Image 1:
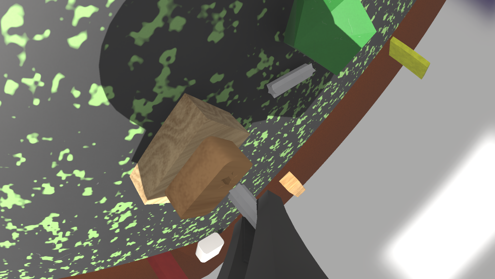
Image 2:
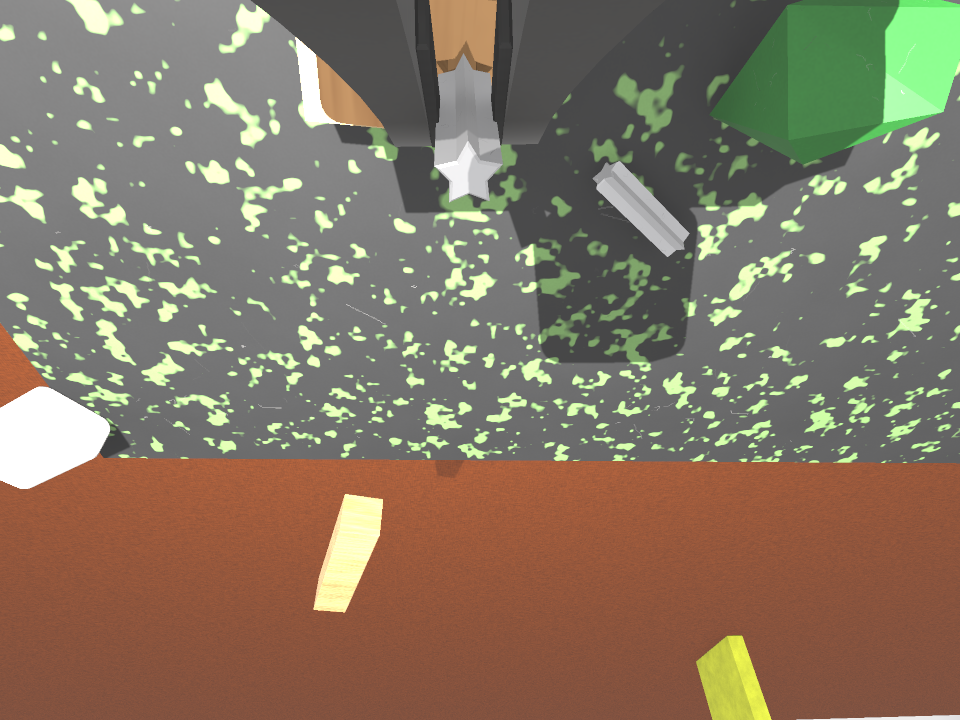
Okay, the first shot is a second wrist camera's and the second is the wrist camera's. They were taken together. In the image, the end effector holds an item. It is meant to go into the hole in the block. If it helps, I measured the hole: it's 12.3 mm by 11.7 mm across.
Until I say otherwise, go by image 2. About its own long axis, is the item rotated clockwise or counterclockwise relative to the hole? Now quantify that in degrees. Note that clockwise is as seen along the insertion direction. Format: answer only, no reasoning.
7° counterclockwise

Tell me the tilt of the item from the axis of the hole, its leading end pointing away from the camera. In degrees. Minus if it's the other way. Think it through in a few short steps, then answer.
If it were straight, the item would be seen about 19° from end-on
It's seen about 19° from end-on
Its tail end leans 19 - 19 = 0°
Final answer: 0
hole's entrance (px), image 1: (228,180)
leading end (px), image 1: (234,189)
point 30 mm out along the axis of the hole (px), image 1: (265,224)
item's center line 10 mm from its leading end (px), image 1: (247,203)
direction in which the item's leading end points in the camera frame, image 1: [-0.62, -0.65, 0.43]
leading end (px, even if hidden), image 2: (464,82)
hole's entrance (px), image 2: (463,74)
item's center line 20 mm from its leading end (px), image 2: (466,121)
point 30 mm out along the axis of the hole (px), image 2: (466,133)
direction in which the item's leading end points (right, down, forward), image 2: [-0.04, -0.72, 0.69]
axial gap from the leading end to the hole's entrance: 6.4 mm
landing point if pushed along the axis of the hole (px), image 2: (463,71)
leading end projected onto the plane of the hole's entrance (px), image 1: (227,180)
